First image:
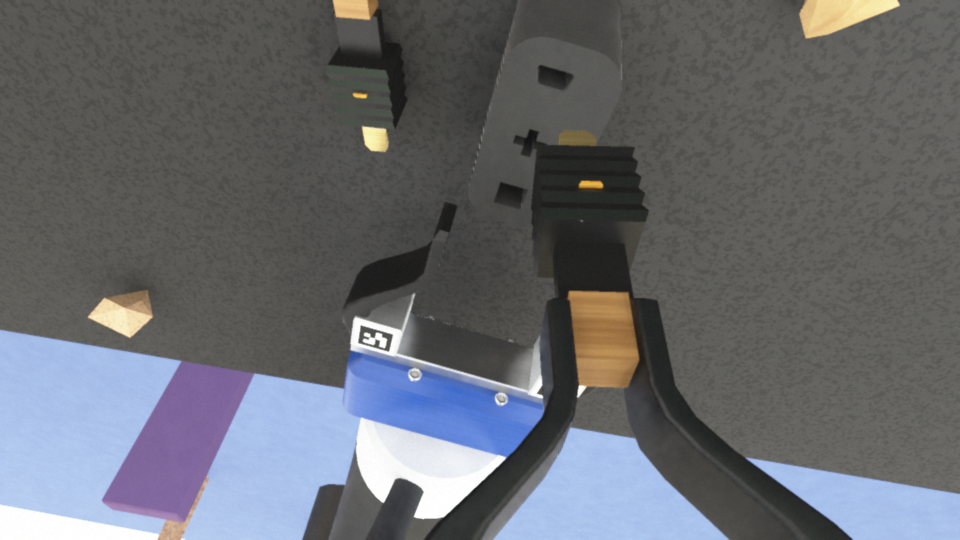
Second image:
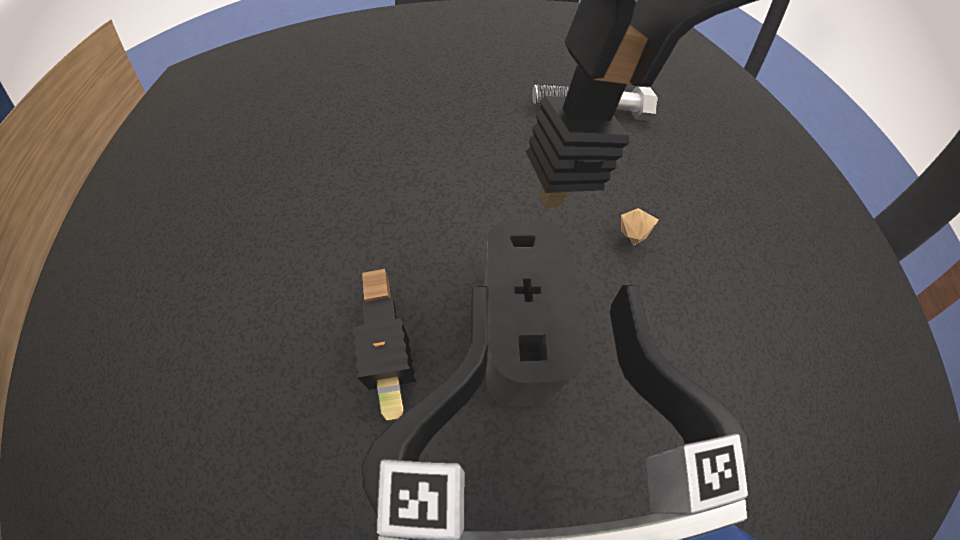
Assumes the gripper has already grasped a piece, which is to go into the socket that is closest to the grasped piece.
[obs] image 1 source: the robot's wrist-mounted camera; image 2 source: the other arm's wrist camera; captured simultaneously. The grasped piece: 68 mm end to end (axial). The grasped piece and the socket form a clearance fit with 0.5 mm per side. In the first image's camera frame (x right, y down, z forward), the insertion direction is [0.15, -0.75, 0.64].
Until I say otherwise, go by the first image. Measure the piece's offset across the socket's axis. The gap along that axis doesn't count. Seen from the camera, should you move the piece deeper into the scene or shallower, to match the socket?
Shallower

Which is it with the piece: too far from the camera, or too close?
Too far from the camera, 2.1 mm.

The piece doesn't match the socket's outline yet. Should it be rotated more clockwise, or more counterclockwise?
It should be rotated more clockwise.

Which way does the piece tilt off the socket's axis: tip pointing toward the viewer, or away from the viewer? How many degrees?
Toward, 1°

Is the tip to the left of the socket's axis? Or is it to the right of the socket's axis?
Right

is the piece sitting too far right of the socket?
yes

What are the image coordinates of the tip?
(574, 135)

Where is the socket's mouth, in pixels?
(553, 79)

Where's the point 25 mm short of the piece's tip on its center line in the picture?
(582, 203)

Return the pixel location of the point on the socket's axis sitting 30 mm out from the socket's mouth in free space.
(545, 145)

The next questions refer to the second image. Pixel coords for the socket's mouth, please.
(523, 240)

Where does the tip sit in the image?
(550, 204)

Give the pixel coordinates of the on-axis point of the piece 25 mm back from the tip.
(572, 151)

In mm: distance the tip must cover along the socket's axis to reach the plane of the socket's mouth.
22.2 mm

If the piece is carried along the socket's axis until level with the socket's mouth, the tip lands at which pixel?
(541, 241)

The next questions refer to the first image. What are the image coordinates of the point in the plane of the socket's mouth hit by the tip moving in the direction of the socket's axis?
(578, 87)
